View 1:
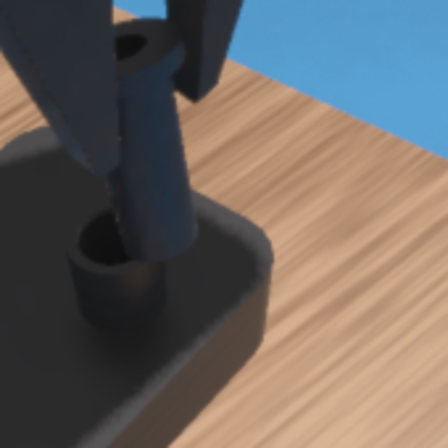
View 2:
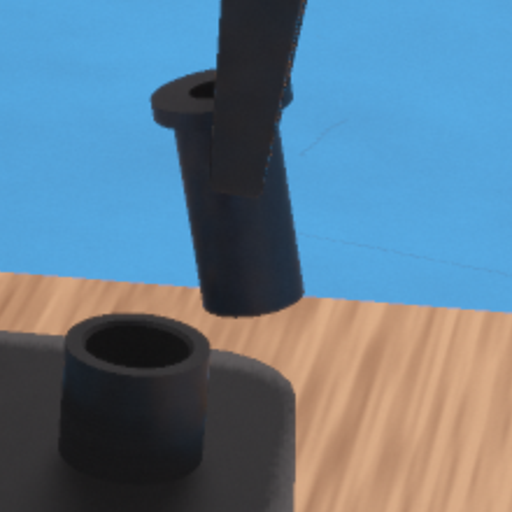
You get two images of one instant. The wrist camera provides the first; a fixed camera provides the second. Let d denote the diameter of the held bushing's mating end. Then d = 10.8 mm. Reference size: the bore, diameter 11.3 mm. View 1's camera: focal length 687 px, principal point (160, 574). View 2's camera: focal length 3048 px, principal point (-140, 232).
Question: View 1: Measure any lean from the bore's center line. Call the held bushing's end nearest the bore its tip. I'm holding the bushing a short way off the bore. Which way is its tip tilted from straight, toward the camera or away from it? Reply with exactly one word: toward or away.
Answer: toward
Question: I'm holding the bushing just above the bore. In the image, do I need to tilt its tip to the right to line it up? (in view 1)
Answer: No
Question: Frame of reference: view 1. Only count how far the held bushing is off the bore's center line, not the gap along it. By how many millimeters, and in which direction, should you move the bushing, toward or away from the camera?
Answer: 9.8 mm away from the camera
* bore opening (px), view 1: (113, 236)
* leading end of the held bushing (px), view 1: (160, 238)
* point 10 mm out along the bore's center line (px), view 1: (105, 179)
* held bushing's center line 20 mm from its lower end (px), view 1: (127, 82)
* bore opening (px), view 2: (137, 343)
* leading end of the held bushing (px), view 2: (253, 297)
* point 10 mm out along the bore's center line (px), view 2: (143, 259)
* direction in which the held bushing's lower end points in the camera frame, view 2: [0.19, 0.93, 0.33]
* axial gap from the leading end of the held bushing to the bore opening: 7.4 mm
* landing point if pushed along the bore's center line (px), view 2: (248, 360)
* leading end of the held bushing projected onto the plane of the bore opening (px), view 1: (163, 278)
